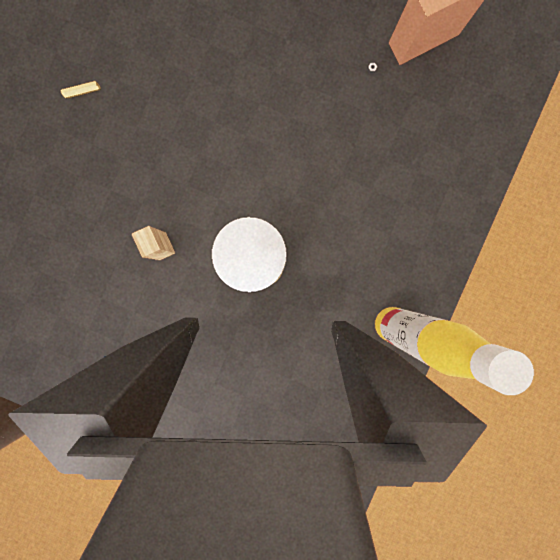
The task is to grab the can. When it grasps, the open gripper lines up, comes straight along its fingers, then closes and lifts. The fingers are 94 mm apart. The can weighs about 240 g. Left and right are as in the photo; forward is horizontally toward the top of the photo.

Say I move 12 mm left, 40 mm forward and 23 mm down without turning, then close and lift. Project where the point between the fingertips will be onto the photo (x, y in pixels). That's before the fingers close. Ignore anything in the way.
(253, 269)

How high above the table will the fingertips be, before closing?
114 mm

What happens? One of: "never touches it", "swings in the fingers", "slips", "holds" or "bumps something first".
holds
